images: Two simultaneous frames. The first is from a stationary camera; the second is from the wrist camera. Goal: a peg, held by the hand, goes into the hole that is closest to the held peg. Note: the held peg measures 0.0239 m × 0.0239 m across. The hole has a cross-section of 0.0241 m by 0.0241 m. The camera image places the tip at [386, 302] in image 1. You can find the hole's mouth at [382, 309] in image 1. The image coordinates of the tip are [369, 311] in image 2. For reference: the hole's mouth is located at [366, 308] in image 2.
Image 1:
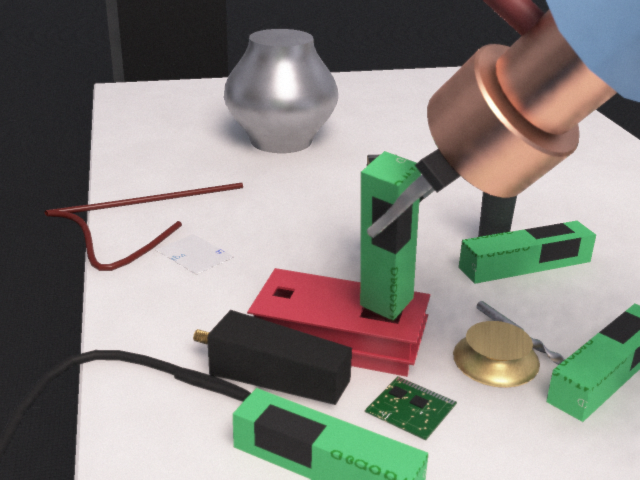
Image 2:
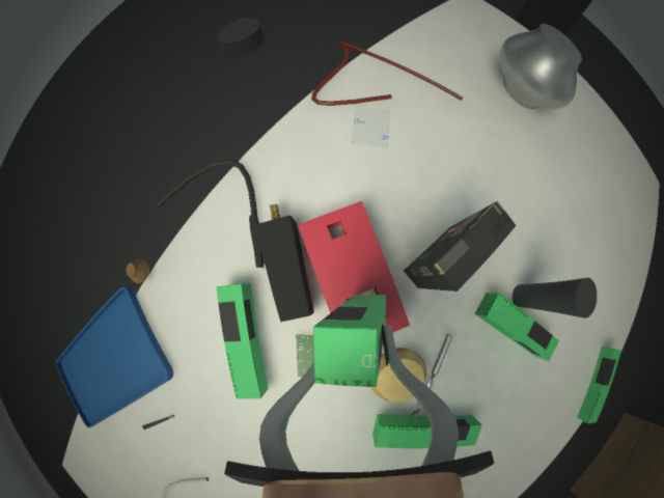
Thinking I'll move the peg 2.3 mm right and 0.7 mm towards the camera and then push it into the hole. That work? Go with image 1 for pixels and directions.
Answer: Not yet. That move goes the wrong way. Tilt the peg's rear end 11 degrees away from the camera, pivoting on its tip. Roll it 20 degrees counterclockwise, as seen from its rear end. Shift the peg 2.3 mm left and 0.7 mm towards the camera. Then slide it straight in.
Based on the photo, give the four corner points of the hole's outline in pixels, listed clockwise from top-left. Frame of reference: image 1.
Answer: [367, 296], [405, 302], [398, 323], [359, 316]
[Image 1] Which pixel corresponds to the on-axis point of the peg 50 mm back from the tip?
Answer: [388, 240]
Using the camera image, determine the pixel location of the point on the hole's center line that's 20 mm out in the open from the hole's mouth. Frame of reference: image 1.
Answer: [384, 282]
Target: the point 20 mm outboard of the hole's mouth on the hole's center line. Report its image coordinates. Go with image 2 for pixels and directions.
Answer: [368, 311]
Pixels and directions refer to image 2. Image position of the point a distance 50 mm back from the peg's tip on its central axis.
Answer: [361, 326]
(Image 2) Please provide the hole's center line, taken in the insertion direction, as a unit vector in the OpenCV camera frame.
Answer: [0.03, 0.14, 0.99]
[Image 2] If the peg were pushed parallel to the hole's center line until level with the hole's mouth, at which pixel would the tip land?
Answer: [368, 310]
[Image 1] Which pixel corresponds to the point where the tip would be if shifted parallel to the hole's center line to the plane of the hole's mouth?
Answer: [386, 309]
